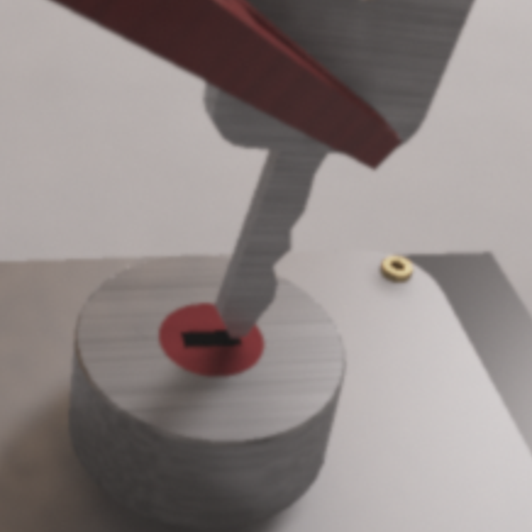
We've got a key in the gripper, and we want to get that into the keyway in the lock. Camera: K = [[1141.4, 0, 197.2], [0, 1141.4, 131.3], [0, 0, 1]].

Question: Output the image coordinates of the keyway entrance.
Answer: [211, 338]

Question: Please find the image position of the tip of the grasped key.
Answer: [235, 331]

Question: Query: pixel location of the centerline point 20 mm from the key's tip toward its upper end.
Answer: [288, 186]

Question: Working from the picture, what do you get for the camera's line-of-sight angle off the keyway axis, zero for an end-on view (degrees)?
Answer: 48

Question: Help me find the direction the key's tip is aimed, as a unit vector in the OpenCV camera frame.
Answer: [-0.26, 0.84, 0.47]

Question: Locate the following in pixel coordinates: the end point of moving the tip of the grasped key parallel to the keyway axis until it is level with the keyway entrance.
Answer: [233, 338]

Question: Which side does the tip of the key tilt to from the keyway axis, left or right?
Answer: Left

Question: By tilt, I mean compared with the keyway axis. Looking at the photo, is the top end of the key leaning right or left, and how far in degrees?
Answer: Right, 8°

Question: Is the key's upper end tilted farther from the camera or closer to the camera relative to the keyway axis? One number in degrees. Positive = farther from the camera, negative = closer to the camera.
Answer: 4

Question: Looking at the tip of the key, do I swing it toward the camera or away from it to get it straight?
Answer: Away

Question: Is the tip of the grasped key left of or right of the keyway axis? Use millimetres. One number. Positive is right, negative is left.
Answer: 2.5

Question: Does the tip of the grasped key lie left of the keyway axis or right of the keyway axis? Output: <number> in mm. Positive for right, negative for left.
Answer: 2.5
